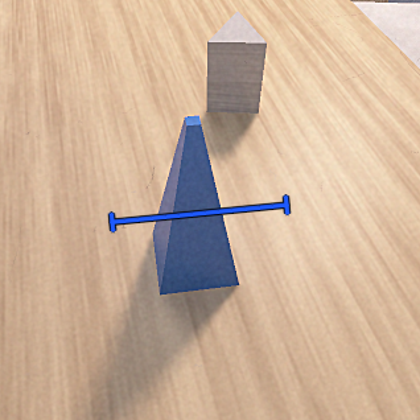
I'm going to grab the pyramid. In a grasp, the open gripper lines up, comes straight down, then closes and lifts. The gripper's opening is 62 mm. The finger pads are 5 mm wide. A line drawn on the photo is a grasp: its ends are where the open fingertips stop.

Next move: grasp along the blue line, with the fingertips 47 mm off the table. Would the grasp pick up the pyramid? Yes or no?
No
